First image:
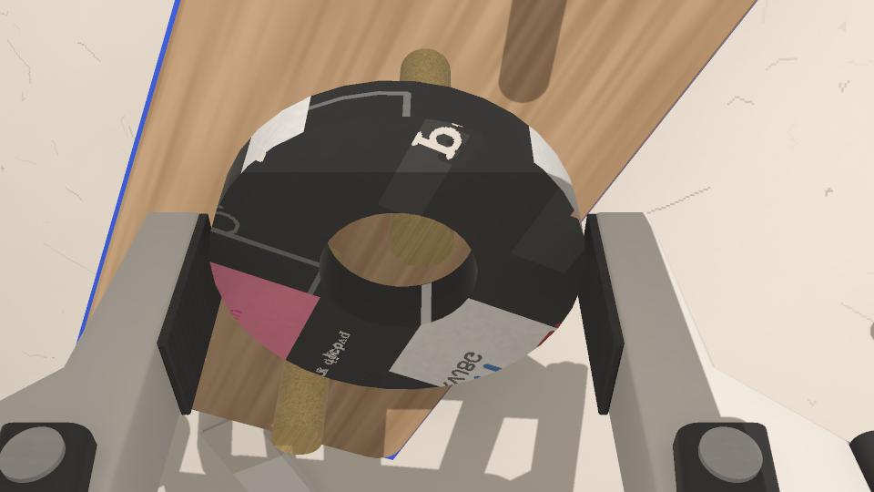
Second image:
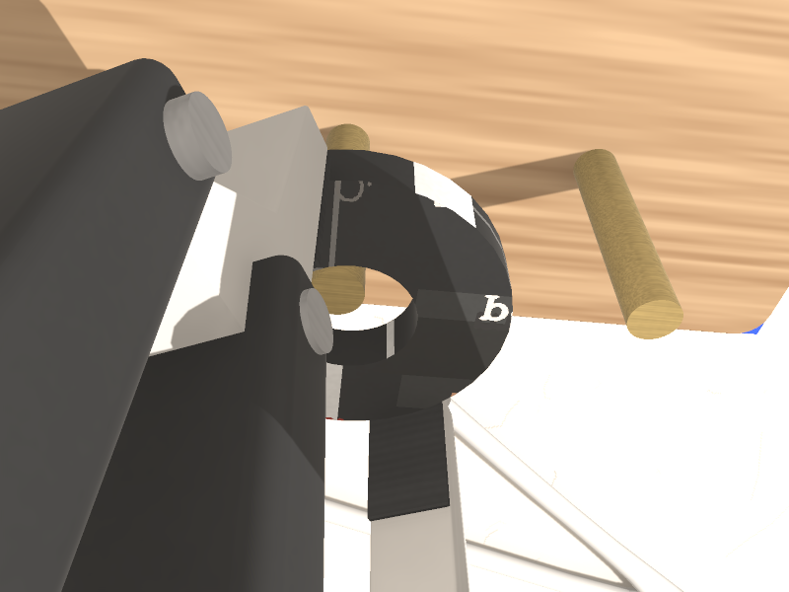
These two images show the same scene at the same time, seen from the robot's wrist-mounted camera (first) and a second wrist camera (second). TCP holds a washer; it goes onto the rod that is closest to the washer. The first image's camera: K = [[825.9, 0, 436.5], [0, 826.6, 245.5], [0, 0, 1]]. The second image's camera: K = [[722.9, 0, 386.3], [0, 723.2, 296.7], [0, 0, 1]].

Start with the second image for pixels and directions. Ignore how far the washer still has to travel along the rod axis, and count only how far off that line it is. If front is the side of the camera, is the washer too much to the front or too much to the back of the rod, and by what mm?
Too much to the front, 3 mm.
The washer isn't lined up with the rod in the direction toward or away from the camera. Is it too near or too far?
Too near
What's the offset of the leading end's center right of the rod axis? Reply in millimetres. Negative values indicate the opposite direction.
+2
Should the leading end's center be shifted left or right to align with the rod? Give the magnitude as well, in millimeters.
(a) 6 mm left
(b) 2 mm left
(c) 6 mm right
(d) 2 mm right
b
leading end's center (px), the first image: (400, 233)
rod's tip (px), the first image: (421, 243)
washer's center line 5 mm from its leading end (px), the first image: (398, 264)
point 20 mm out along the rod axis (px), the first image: (418, 379)
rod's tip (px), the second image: (336, 294)
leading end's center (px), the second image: (350, 283)
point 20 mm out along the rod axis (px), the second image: (327, 413)
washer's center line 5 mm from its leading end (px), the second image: (348, 310)
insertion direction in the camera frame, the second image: [0.00, -0.67, 0.74]
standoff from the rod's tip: 2 mm
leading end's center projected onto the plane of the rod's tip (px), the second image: (350, 276)
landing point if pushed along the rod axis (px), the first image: (400, 224)
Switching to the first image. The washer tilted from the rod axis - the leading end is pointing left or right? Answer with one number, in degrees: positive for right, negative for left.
0
